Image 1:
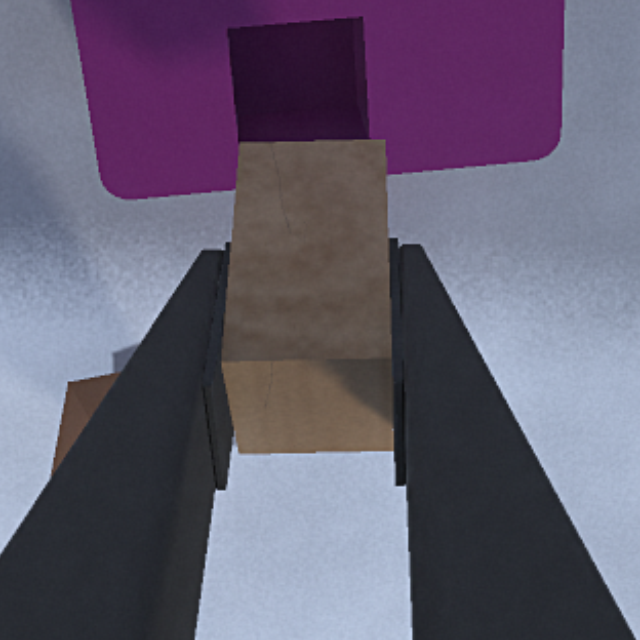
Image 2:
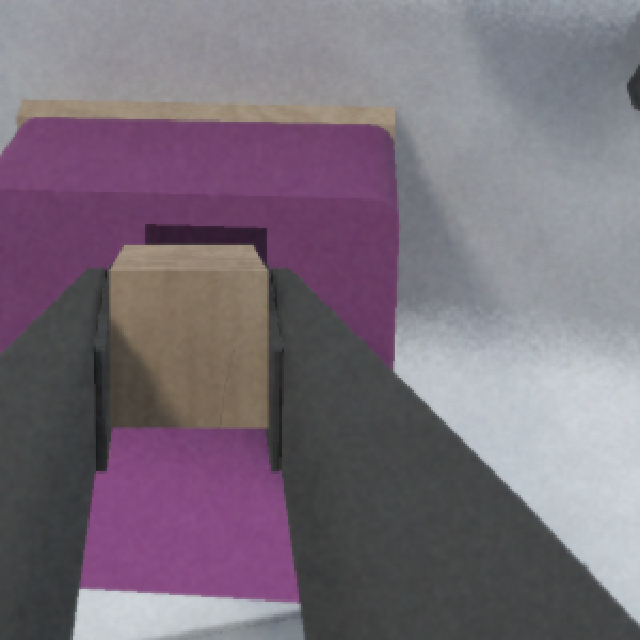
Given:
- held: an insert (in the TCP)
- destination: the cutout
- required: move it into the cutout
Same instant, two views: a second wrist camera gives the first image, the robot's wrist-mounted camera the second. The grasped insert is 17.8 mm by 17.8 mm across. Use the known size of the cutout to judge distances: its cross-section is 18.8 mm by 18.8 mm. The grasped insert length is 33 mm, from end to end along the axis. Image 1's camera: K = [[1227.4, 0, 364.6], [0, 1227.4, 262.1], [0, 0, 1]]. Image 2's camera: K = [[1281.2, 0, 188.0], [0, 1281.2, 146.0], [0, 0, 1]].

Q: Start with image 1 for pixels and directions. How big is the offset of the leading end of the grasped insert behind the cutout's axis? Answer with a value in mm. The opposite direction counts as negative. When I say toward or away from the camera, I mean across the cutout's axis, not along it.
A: 6.4
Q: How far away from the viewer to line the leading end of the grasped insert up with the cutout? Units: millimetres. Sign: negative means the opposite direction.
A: -6.4
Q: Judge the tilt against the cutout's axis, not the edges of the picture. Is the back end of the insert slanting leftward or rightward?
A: It slants leftward.
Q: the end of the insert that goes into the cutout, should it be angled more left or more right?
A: left
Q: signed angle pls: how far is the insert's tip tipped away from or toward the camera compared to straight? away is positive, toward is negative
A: -20°
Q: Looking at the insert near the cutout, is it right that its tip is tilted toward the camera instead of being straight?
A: Yes
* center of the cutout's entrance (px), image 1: (300, 87)
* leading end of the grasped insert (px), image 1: (316, 192)
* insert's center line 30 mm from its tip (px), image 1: (312, 385)
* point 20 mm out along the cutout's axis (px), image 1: (312, 141)
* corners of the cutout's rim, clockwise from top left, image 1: (226, 28), (363, 16), (370, 143), (239, 155)
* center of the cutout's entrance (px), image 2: (206, 280)
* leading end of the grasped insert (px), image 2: (188, 309)
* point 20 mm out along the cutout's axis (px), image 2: (190, 345)
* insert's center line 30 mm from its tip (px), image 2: (188, 344)
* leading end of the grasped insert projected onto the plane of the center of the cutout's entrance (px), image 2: (205, 243)
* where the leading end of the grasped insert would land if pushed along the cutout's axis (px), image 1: (303, 130)
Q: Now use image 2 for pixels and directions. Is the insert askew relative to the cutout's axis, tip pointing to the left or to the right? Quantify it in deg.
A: left, 2°
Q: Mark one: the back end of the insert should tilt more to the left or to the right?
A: left
